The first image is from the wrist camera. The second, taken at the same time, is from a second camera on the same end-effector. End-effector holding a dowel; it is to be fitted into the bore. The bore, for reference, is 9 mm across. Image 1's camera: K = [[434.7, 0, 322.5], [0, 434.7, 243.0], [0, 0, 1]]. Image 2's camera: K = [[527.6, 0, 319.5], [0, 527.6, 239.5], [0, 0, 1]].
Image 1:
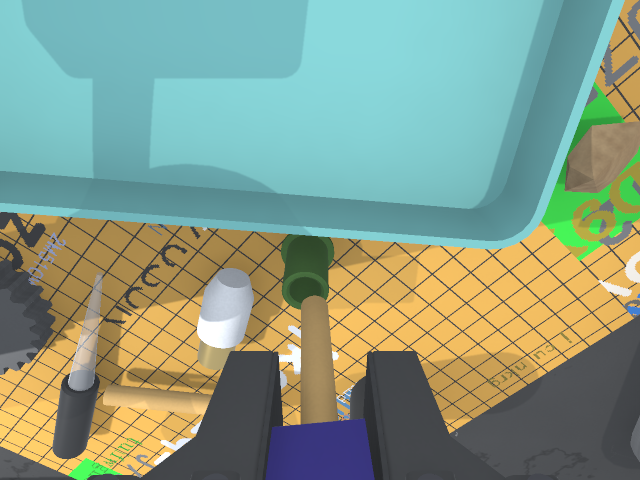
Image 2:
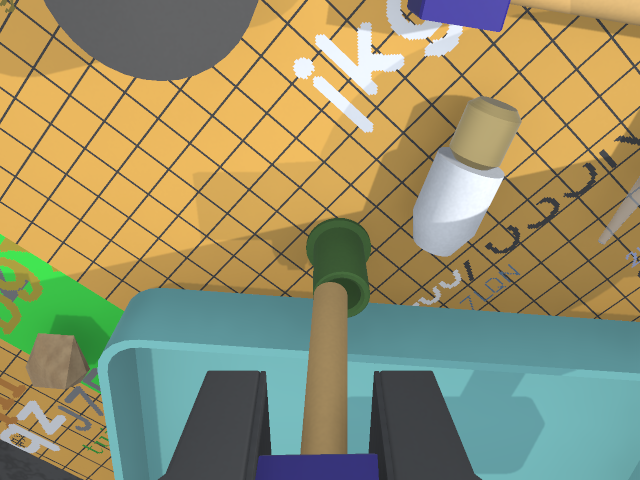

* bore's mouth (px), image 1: (305, 292)
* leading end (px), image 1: (314, 306)
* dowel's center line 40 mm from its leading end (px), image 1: (319, 426)
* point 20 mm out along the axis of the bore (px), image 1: (302, 341)
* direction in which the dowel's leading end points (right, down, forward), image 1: [-0.04, -0.45, 0.89]
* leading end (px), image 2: (330, 295)
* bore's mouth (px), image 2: (341, 296)
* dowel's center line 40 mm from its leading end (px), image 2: (323, 453)
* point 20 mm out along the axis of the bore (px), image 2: (345, 356)
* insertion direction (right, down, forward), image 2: [0.00, -0.49, 0.87]
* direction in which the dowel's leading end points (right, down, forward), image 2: [0.04, -0.53, 0.84]
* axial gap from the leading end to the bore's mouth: 3.2 mm
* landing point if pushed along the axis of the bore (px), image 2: (330, 287)
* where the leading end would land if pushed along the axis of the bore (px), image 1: (314, 299)
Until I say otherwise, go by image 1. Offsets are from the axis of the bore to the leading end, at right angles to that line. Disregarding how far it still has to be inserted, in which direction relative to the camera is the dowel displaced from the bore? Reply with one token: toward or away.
away
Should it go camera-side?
Yes.
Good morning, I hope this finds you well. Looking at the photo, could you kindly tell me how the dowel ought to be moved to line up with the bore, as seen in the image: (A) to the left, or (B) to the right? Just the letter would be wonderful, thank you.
A
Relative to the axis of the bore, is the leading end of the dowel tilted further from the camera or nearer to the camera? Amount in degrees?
further, 3°
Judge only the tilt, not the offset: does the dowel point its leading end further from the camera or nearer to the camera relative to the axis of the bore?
further
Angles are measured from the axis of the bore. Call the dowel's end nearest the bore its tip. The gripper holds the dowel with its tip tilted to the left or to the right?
The tip is tilted to the left.
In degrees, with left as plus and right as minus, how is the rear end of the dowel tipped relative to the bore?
-2°
